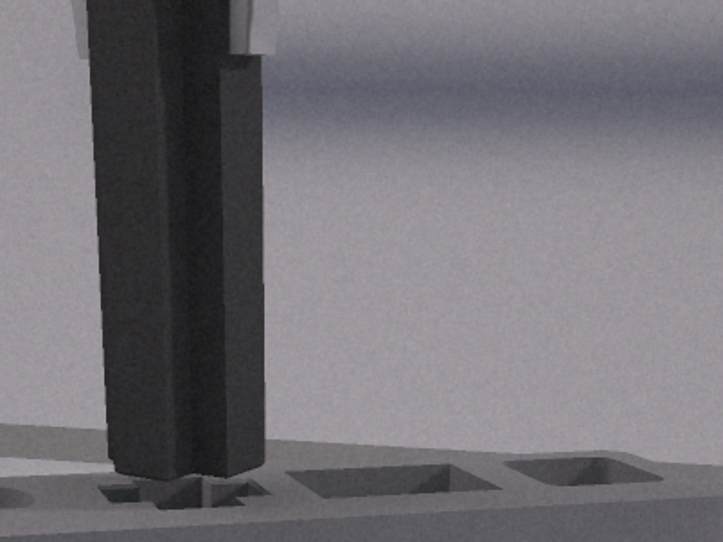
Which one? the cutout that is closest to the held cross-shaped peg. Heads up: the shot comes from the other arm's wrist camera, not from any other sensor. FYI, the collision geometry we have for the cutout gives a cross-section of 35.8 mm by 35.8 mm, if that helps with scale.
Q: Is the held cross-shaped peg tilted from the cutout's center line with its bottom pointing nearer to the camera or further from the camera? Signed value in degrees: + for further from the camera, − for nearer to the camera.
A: 2
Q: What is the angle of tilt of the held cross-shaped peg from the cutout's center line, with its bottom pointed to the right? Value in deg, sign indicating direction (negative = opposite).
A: 1
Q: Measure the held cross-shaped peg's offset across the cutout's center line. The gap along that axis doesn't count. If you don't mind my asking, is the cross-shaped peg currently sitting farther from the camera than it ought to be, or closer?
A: closer
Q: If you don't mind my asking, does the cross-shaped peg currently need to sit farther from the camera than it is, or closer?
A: farther
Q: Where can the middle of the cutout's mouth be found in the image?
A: (183, 490)
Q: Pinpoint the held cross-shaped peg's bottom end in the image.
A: (186, 464)
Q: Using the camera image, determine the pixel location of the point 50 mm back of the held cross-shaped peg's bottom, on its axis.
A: (179, 235)
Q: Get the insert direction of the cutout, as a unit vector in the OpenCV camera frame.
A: [-0.02, 0.95, 0.31]
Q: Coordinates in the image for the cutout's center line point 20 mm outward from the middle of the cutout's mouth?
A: (183, 403)
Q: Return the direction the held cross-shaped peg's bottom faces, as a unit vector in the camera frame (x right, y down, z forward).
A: [0.00, 0.94, 0.34]
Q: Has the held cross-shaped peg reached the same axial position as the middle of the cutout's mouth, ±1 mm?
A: No
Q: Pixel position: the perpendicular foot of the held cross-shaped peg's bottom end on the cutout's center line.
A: (183, 461)
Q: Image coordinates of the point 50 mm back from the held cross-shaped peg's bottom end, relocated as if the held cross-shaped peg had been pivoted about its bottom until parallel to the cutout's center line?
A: (184, 235)
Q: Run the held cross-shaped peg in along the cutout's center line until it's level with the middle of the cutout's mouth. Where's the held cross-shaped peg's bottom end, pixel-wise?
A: (186, 493)
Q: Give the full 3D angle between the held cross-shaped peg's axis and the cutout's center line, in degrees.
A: 2°
